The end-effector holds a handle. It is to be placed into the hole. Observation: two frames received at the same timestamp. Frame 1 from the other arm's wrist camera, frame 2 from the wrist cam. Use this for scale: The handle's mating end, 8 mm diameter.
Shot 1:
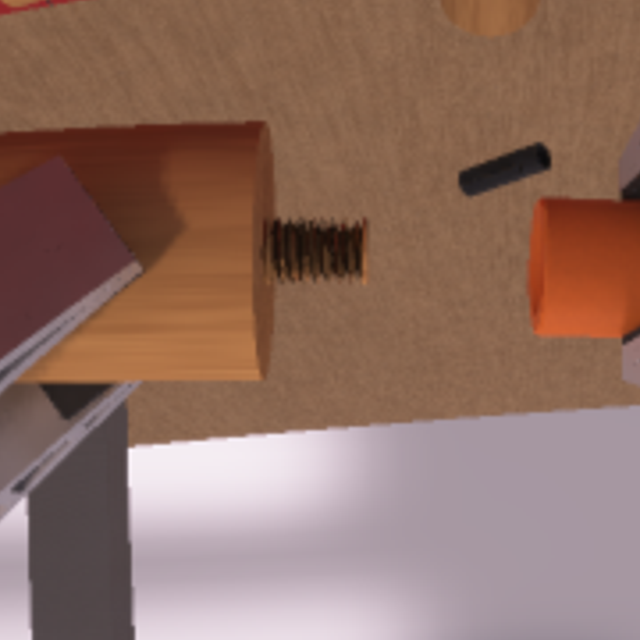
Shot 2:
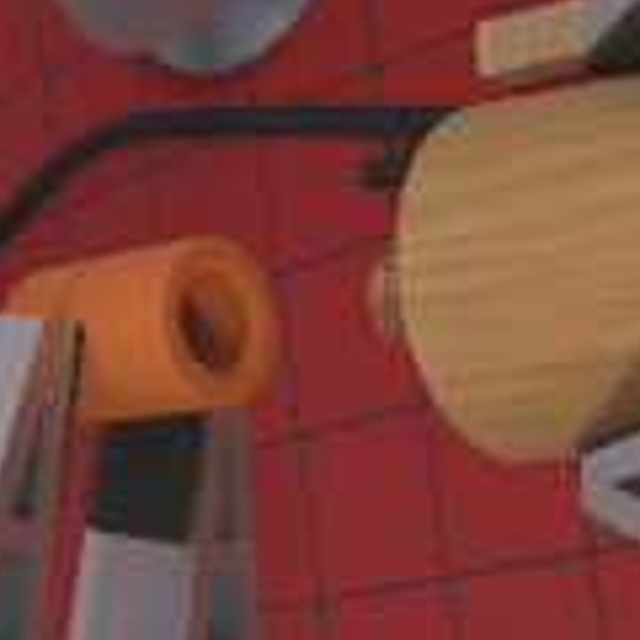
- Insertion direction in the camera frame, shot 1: [1.00, 0.00, 0.09]
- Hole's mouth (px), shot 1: (536, 266)
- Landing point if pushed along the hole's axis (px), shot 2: (233, 323)
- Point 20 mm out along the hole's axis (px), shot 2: (394, 293)
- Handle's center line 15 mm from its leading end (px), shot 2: (542, 277)
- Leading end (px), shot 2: (396, 297)
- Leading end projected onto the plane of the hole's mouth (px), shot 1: (536, 253)
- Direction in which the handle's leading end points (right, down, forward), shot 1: [1.00, 0.00, 0.09]
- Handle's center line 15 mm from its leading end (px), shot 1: (235, 251)

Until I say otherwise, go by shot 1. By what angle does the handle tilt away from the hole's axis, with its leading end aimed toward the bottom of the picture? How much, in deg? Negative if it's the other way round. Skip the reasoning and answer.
0.0
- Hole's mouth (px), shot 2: (222, 320)
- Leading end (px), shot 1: (367, 251)

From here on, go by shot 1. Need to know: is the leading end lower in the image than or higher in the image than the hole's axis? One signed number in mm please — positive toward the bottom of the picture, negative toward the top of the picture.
-1.4

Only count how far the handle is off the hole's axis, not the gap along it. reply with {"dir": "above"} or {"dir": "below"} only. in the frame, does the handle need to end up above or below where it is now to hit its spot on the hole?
{"dir": "below"}
